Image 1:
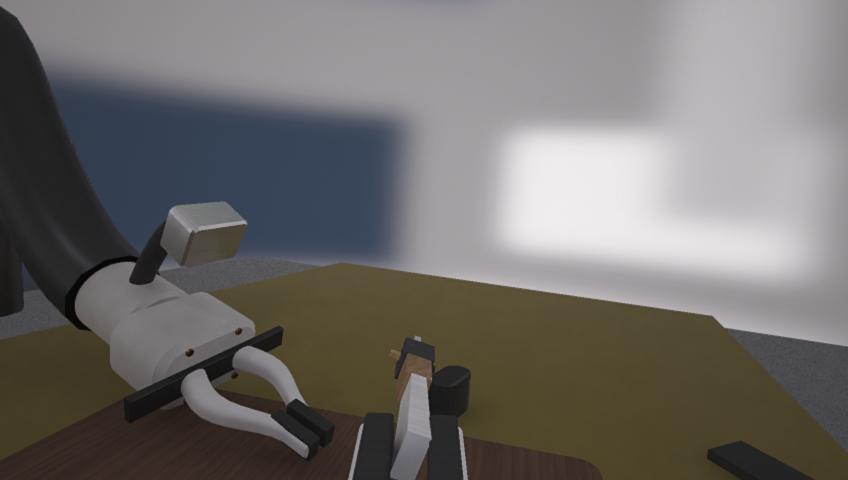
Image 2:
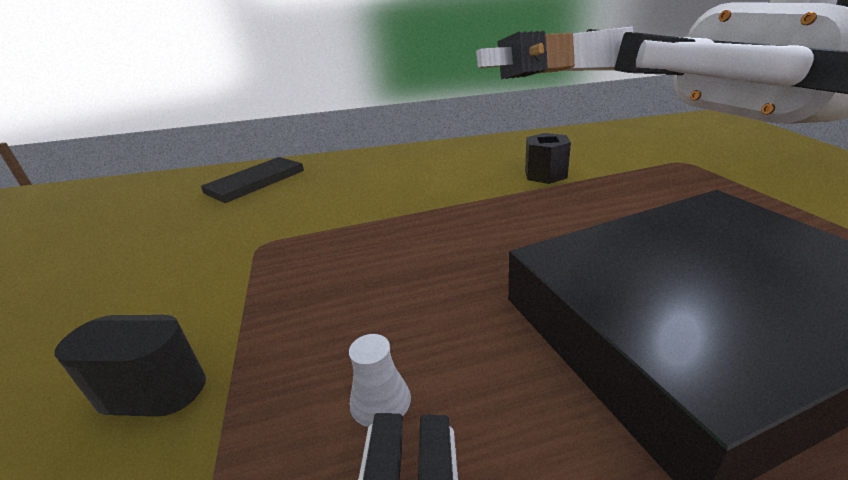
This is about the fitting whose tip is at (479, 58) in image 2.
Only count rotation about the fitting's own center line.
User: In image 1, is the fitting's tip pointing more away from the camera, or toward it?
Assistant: away
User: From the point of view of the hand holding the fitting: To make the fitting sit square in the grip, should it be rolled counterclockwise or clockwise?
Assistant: counterclockwise
